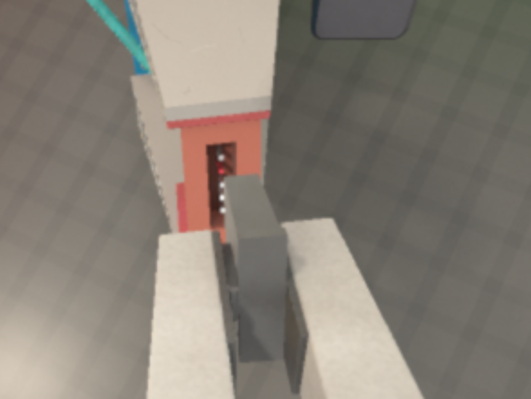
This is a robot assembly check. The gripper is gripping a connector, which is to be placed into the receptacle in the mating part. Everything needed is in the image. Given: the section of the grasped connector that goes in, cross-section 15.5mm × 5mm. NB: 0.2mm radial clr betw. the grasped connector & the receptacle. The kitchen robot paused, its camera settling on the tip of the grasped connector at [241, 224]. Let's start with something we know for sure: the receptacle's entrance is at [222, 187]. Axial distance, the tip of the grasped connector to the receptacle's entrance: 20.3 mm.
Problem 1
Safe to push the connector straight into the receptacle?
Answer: No. Move the connector 2 mm left. Then push it straight in.
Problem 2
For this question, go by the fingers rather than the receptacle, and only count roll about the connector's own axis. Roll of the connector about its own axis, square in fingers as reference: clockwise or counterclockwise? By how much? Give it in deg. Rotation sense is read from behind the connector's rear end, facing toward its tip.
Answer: clockwise, 0.1 degrees
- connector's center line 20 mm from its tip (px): [257, 286]
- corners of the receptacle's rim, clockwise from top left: [205, 144], [236, 141], [238, 226], [210, 229]
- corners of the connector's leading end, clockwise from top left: [223, 176], [257, 172], [257, 268], [226, 271]
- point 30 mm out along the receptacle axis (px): [238, 257]
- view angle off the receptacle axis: 19.0 degrees
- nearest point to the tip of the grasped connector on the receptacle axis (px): [232, 230]
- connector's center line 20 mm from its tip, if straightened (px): [257, 286]
